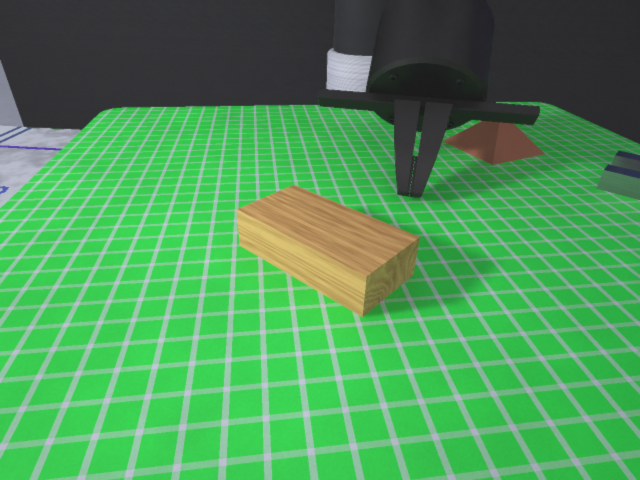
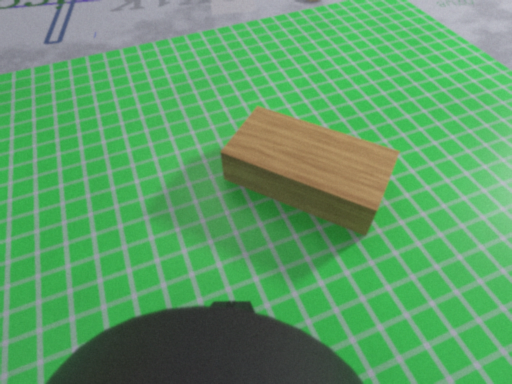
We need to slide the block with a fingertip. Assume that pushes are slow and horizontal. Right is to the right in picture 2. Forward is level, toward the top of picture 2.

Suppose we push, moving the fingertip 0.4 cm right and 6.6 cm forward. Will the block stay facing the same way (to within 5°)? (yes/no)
no

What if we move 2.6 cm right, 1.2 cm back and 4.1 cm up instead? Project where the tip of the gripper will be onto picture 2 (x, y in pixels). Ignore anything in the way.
(327, 293)

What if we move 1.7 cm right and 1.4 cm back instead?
(283, 349)

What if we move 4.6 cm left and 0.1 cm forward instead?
(99, 306)
